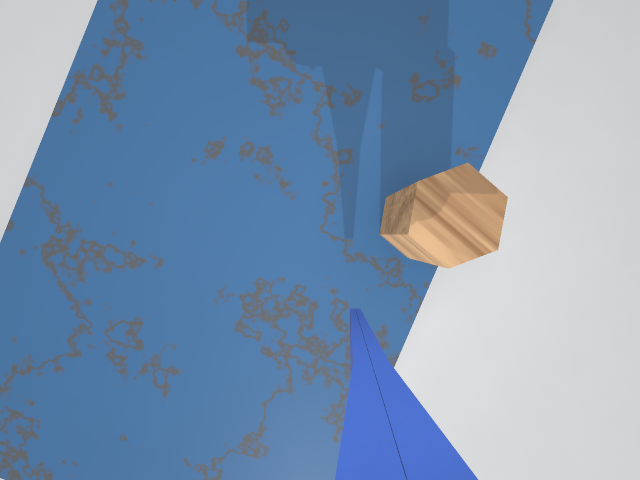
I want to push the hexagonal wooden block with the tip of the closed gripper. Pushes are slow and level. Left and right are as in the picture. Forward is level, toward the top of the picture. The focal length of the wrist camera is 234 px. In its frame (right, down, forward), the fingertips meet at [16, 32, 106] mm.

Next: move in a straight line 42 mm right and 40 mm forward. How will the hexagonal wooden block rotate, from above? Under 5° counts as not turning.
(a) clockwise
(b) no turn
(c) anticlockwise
c

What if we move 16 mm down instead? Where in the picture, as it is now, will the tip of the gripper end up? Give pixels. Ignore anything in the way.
[349, 301]

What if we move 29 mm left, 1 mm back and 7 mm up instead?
[289, 319]

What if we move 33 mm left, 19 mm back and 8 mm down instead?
[283, 346]

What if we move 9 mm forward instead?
[354, 292]
